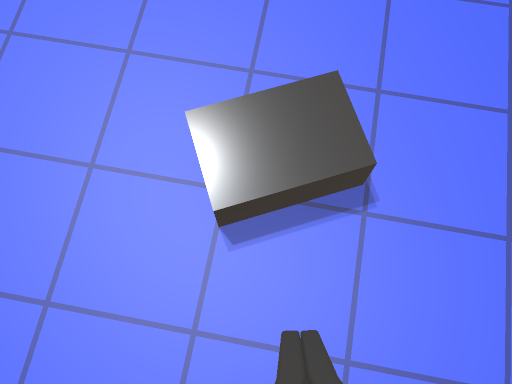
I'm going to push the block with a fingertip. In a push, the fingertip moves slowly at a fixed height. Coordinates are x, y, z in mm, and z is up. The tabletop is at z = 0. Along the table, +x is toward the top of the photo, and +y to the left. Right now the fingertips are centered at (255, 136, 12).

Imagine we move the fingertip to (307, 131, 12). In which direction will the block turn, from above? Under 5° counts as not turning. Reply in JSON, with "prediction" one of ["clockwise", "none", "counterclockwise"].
{"prediction": "counterclockwise"}
